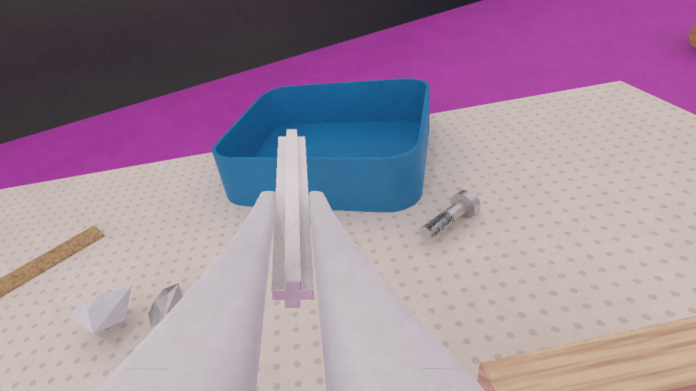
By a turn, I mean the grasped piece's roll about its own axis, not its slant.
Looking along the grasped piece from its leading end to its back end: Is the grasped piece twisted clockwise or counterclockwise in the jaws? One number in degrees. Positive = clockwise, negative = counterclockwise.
0

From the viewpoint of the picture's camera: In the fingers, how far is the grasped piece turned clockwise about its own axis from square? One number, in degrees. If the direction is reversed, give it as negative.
0

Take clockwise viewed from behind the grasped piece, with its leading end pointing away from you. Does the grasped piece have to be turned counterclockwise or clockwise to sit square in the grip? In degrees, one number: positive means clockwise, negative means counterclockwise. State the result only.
0
